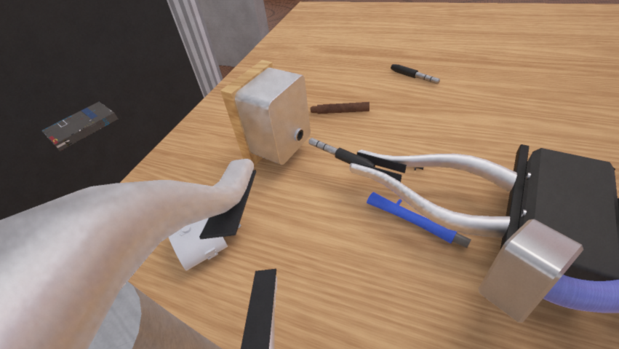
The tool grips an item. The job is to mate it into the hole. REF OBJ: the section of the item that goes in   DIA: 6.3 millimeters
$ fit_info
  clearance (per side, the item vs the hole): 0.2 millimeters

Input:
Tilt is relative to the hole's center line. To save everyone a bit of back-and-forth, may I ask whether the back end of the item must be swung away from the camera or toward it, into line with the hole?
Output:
Away
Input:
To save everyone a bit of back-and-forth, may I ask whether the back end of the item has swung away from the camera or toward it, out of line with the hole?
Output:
Toward
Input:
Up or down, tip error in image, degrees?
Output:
Up 4.2°
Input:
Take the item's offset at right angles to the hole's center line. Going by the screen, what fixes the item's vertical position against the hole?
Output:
Bring it higher
